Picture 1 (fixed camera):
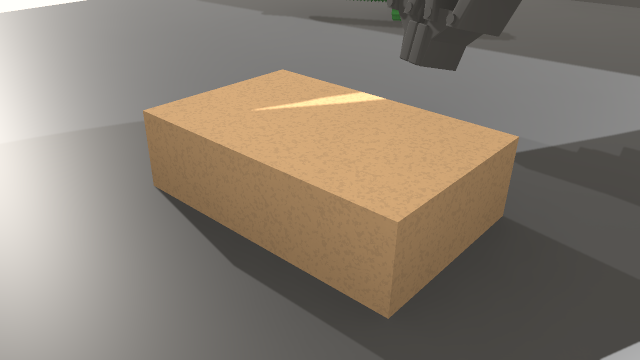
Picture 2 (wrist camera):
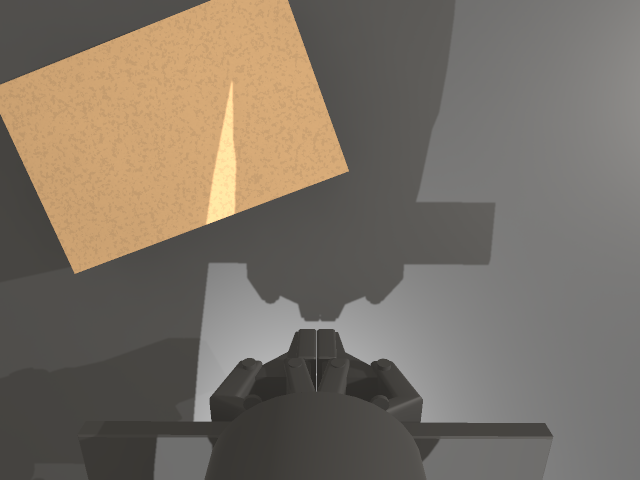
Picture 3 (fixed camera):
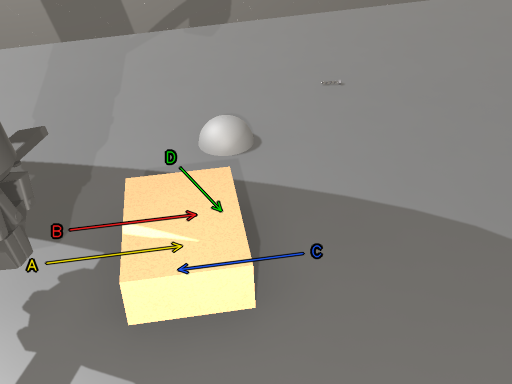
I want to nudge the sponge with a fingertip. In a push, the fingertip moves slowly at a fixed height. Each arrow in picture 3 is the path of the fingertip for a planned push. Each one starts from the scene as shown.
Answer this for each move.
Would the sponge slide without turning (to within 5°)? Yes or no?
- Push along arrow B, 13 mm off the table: No
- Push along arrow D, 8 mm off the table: No
